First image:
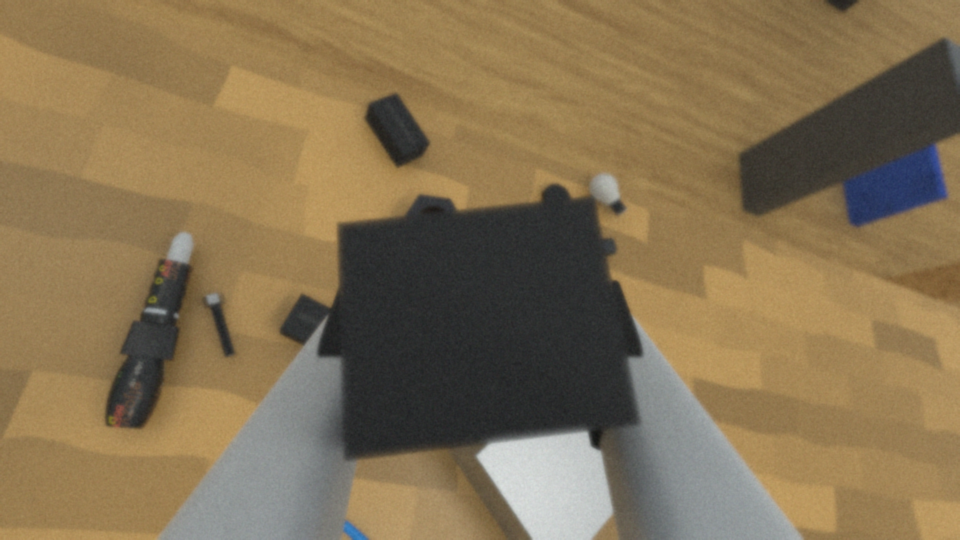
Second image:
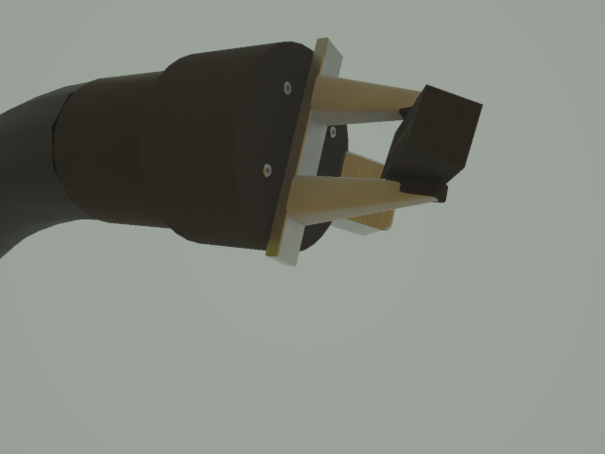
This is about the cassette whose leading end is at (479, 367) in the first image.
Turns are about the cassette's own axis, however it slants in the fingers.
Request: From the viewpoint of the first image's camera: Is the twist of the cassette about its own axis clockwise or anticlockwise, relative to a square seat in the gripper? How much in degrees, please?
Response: anticlockwise, 7°
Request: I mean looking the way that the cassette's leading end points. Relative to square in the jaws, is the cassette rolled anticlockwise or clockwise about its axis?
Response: anticlockwise
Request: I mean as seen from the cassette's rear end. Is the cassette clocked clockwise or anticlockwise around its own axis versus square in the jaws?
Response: anticlockwise
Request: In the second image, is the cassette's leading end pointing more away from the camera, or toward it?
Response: toward
